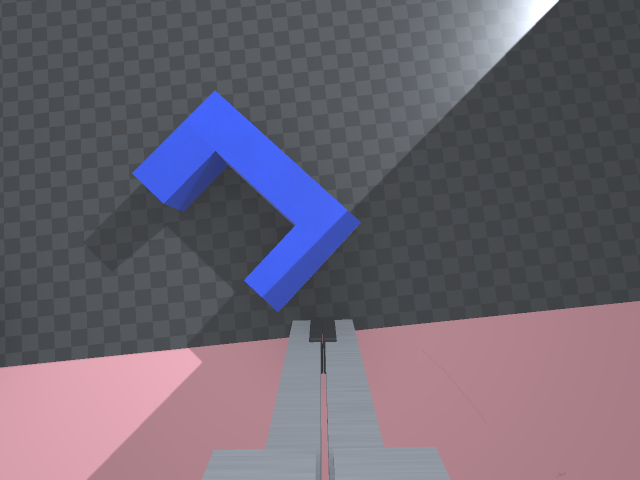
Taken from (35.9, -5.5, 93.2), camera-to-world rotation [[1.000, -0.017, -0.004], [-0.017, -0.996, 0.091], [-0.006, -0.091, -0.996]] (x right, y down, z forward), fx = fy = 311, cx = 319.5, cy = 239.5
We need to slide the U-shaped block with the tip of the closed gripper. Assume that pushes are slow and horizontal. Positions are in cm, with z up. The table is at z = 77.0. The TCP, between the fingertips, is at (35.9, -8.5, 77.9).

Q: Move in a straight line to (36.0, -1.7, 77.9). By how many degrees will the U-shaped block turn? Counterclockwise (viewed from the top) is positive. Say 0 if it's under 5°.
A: 19

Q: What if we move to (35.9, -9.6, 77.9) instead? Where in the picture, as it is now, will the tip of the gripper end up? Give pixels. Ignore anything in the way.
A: (323, 354)
